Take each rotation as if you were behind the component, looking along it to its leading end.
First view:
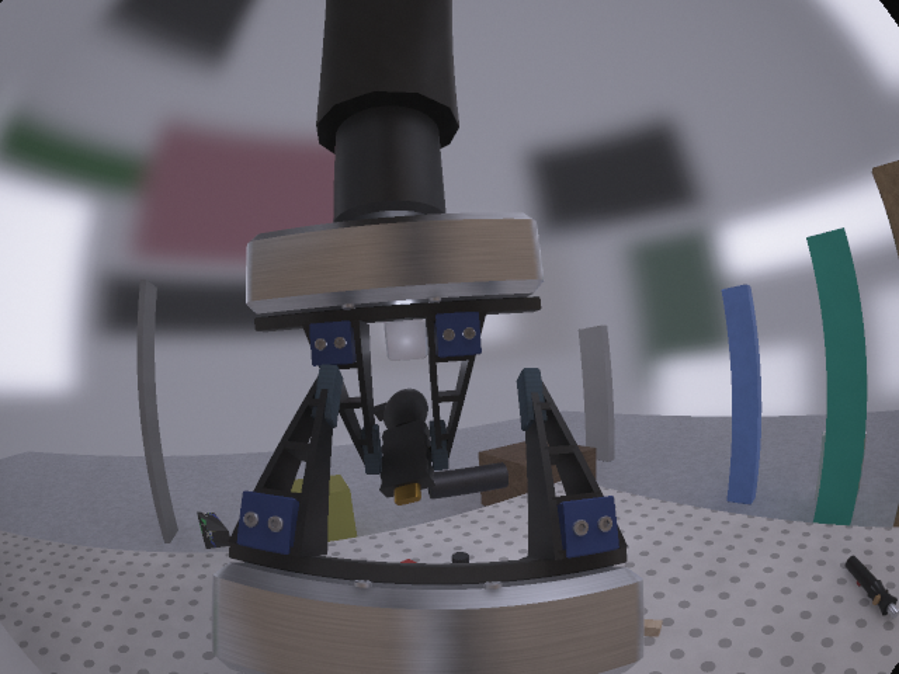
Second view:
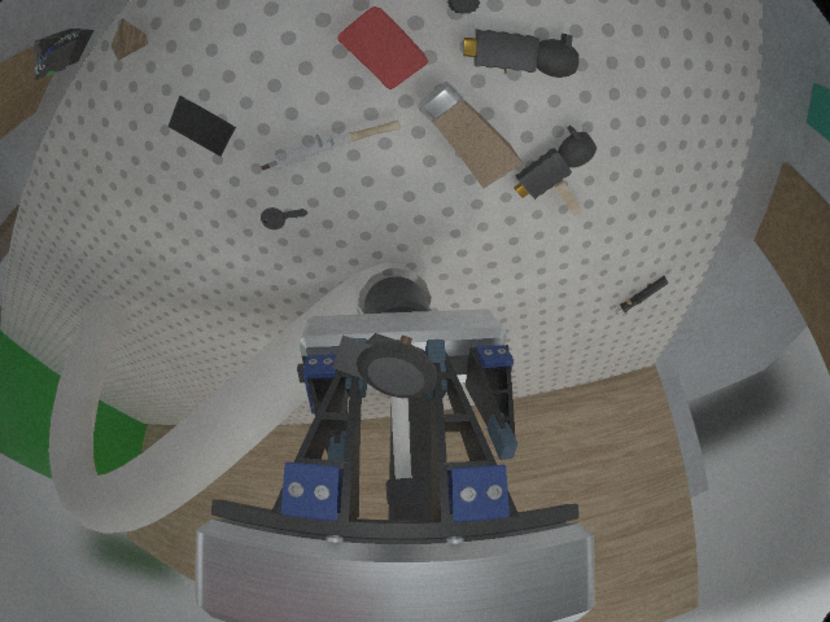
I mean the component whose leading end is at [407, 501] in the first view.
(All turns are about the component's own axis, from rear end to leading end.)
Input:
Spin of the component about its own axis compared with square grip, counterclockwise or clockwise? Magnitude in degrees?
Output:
clockwise, 18.0°

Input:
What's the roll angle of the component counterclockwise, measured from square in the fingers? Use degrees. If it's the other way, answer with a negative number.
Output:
-18.0
